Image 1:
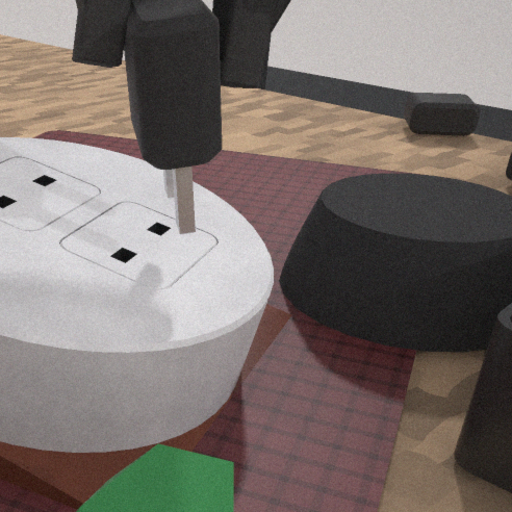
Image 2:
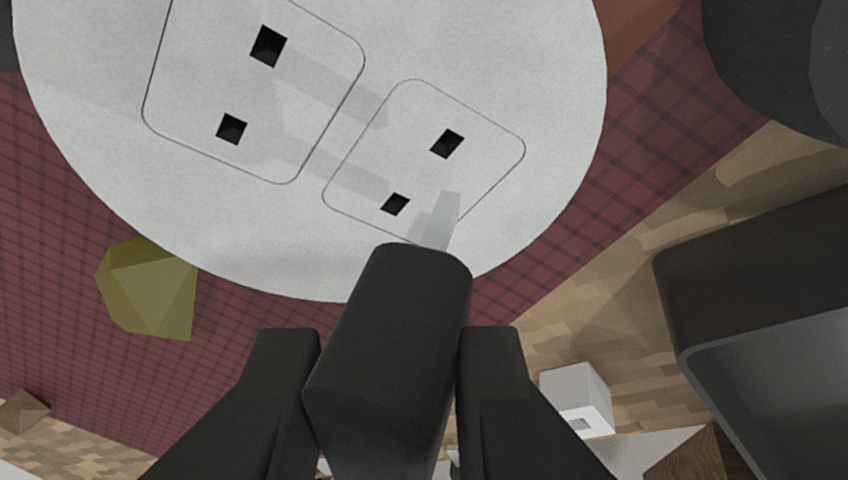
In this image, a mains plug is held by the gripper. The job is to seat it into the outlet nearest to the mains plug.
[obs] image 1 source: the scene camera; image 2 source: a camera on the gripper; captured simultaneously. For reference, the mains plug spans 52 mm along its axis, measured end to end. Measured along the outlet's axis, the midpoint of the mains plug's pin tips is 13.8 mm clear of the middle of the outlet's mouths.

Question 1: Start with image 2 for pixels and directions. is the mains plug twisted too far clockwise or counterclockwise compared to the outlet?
counterclockwise
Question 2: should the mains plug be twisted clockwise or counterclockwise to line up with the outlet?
clockwise
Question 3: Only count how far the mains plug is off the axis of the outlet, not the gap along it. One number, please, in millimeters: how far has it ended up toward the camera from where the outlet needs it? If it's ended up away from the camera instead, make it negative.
-6.5 mm
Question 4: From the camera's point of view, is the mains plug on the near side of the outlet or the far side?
The far side.
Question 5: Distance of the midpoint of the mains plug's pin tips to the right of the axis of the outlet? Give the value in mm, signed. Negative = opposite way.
6.3
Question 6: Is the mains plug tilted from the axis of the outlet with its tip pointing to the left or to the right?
Right
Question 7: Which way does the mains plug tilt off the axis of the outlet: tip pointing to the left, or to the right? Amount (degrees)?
17.2 degrees right
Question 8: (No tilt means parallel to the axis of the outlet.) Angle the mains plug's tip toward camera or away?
toward
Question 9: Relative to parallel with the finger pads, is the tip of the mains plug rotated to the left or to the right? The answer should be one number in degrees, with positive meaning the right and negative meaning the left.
17.3
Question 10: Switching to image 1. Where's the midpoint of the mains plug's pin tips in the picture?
(179, 210)
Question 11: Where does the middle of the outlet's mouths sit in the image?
(142, 241)
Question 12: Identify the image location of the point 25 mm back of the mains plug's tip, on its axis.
(172, 118)
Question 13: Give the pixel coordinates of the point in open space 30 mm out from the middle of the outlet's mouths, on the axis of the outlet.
(166, 139)
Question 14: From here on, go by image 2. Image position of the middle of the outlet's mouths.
(419, 176)
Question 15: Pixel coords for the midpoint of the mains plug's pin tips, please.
(449, 237)
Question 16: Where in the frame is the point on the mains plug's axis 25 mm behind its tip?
(415, 328)
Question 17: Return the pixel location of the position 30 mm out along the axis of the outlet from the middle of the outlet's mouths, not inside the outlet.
(420, 279)
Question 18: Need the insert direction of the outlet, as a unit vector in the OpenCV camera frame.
[-0.01, -0.75, 0.66]
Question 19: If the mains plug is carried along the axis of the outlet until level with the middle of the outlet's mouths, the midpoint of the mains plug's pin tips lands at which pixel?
(446, 195)
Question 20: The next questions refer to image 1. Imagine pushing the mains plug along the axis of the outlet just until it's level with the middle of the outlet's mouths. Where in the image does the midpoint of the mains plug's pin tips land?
(167, 255)
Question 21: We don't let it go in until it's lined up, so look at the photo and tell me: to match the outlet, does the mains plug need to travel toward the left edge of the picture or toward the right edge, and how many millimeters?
Toward the left edge, 7.9 mm
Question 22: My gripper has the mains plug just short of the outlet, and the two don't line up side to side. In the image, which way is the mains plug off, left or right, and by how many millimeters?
Right, 7.9 mm
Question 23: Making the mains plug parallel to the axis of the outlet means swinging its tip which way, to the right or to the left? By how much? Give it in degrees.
17.2 degrees left
